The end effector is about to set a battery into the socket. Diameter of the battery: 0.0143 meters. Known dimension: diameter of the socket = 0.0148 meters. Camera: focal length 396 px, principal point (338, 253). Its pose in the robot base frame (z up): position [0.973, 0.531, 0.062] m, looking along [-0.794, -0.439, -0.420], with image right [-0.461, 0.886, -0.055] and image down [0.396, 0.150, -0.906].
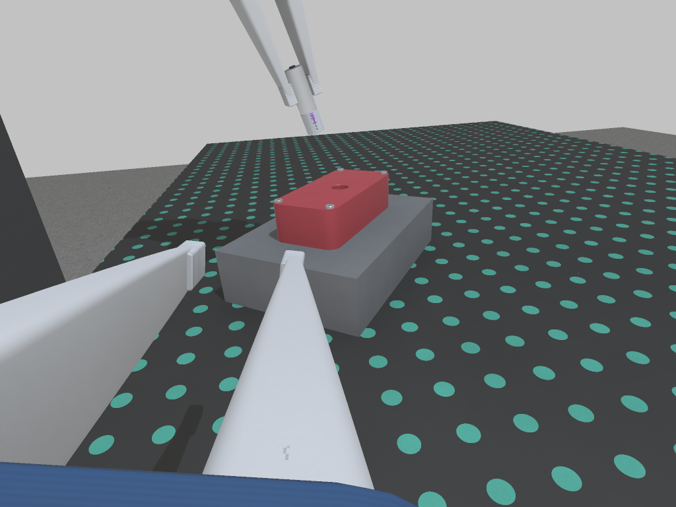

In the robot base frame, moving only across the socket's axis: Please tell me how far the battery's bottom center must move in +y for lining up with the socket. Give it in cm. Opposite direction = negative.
1.75
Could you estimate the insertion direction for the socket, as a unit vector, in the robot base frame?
[0.00, 0.00, -1.00]
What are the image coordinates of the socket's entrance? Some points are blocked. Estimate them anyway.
(339, 186)
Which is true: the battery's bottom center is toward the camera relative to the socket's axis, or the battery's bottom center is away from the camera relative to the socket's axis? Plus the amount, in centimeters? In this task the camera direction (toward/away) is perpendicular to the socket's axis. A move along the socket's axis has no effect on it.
Unclear from this view: somewhere between 0.30 cm toward and 1.10 cm away. I'd look again from closer, or from another side.
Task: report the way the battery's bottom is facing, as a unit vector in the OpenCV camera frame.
[0.32, 0.79, 0.52]
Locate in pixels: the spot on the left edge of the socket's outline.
(331, 187)
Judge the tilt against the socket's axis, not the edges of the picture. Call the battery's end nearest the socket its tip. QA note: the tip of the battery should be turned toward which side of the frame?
Left
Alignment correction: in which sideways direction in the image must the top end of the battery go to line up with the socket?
Right
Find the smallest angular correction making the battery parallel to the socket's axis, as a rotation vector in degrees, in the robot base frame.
[-10, -15, 0]
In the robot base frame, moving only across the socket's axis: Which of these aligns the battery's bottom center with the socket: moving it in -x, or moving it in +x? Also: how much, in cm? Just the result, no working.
0.30 cm -x
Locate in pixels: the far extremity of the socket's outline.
(339, 184)
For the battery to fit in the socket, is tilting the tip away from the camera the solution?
No
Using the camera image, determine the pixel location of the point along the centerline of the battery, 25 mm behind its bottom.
(304, 101)
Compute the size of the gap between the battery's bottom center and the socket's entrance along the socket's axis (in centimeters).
4.57
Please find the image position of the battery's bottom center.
(316, 131)
